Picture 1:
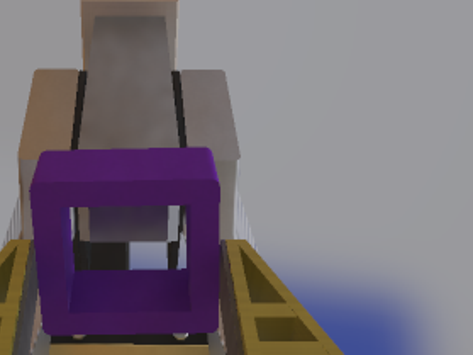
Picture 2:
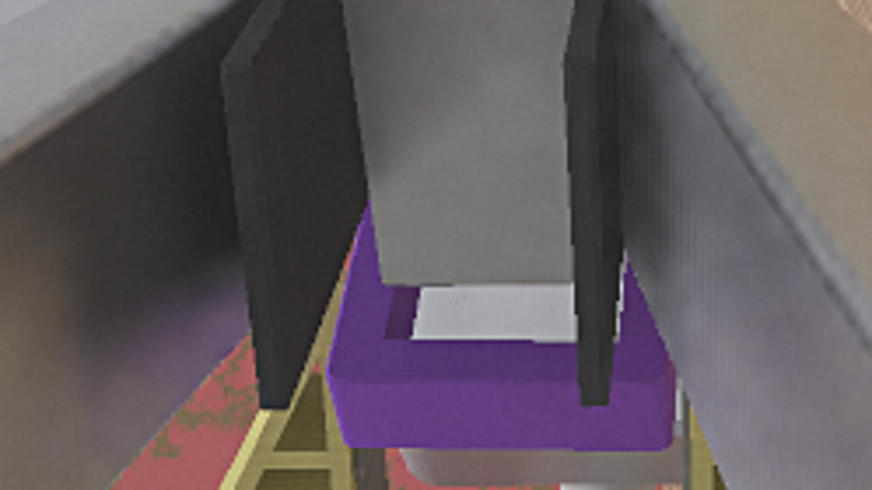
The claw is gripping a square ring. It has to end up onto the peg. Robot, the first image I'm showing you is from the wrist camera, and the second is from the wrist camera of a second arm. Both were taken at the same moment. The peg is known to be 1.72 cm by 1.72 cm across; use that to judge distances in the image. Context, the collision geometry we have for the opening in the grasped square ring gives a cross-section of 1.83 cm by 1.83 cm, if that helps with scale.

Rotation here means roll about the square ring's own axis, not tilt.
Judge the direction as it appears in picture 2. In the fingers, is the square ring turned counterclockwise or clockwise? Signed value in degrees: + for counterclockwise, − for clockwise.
-2
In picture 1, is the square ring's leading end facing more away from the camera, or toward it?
Away
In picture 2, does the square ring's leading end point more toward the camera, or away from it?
Toward
